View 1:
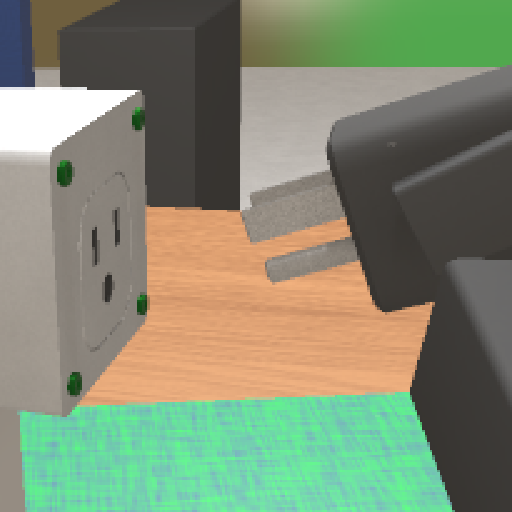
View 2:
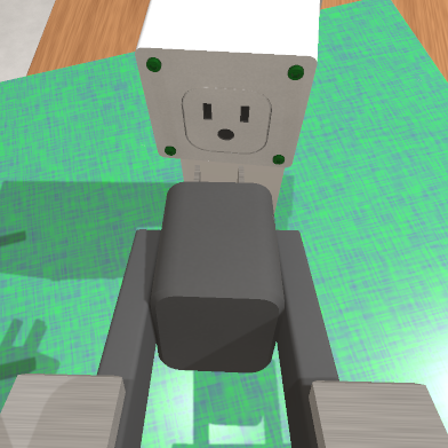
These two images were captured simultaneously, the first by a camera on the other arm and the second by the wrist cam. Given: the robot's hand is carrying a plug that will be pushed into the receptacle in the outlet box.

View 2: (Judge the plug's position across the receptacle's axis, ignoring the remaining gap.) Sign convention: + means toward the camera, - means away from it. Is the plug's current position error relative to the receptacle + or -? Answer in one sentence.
The error is +.

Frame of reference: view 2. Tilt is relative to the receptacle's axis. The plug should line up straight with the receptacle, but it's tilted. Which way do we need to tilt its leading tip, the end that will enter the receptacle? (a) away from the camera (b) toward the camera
b

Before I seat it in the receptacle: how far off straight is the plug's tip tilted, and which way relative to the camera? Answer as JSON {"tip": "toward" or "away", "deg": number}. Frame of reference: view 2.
{"tip": "away", "deg": 20}

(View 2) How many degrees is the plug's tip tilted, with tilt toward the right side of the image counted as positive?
-5°

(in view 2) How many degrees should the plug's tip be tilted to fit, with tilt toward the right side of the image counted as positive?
5°

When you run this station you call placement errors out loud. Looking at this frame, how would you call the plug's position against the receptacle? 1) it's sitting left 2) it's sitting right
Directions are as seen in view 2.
2

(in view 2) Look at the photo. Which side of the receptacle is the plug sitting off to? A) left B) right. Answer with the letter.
B

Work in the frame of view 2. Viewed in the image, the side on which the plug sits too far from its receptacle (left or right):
Right
